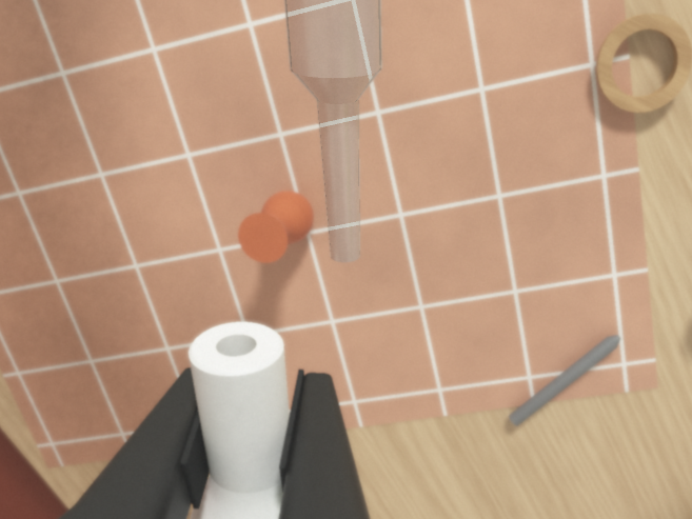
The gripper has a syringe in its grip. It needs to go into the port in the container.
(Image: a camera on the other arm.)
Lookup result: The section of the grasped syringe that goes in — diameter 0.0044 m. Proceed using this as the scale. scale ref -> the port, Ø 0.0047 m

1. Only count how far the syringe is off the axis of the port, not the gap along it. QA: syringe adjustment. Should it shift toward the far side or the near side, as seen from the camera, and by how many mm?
Near side, 5 mm
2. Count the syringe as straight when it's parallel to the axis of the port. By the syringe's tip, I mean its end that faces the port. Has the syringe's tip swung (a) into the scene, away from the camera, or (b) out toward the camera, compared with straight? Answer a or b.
b
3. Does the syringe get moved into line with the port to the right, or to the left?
left
